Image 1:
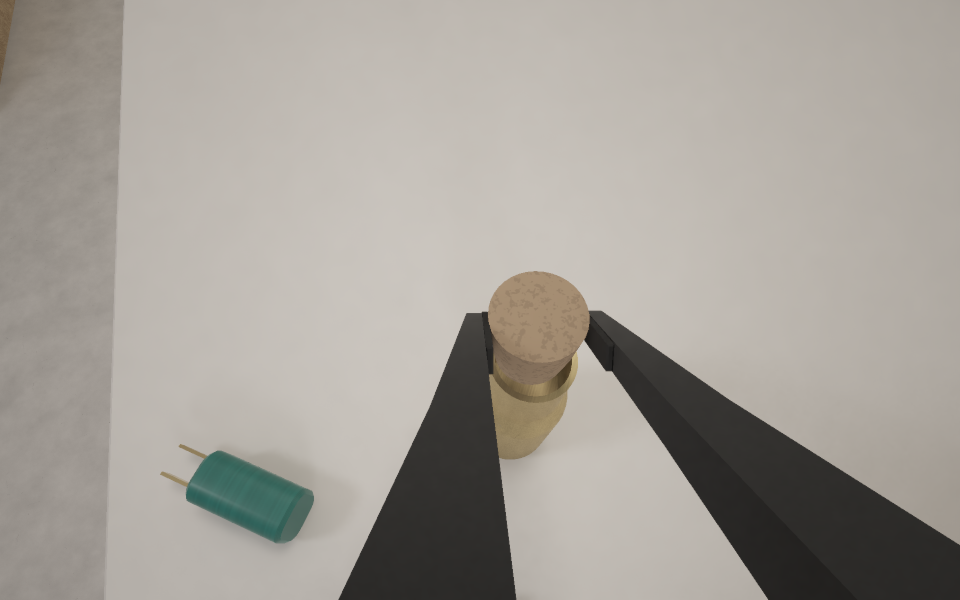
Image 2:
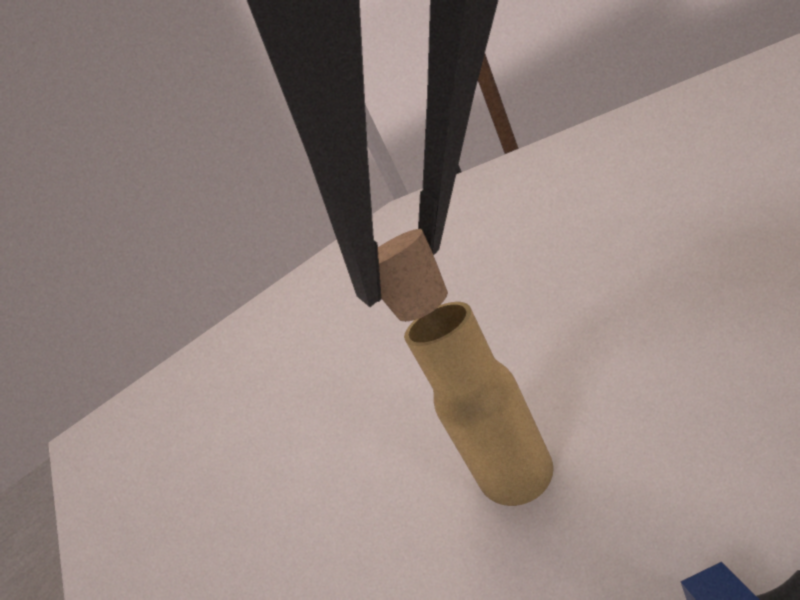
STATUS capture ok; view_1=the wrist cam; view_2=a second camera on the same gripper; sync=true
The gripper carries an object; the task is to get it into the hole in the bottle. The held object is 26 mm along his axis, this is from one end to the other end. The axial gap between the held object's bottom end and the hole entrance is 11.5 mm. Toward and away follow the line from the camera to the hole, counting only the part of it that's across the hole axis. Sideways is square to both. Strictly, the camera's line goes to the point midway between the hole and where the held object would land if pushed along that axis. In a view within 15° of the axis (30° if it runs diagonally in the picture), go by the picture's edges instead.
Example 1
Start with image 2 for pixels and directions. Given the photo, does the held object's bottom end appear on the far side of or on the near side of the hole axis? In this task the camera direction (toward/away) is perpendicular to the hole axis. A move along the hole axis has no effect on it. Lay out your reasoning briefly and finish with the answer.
Image 2: leading end at [422, 304], hole at [436, 322]
Image 1: leading end at [529, 350], hole at [533, 358]
Let g be the gap along the axis, d the offset away from image 2's camera, and s the offset to the right in image 2
s ≈ -1.7 mm
In image 2 it looks 9.1 mm out along the axis: 0.9 g + 0.44 d = 9.1
In image 1 it looks 1.9 mm out along the axis: 0.36 g + 0.93 d - 0.09 s = 1.9
Solving: g = 11.3 mm, d = -2.5 mm
Final answer: near side
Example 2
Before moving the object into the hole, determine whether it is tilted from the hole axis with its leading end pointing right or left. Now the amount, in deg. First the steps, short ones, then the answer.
Leading end at [422, 304]
20 mm back along its center line: [397, 261]
If it were straight, that would be at [399, 260]
The difference has a component of 2.1 px left
At about 2.66 px/mm, that's 2.1 / 2.66 = 0.8 mm
Its upper end leans asin(0.8 / 20) = 2° that way, so its leading end points right
Final answer: 2° right
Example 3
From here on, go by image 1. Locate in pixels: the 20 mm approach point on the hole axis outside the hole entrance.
[542, 336]
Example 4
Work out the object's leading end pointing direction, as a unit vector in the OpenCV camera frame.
[0.00, 0.46, 0.89]
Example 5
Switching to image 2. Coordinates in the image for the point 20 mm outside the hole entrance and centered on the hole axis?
[415, 282]
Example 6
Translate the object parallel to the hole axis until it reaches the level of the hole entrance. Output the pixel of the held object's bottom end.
[434, 327]
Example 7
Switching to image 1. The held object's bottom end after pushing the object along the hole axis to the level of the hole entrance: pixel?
[525, 362]
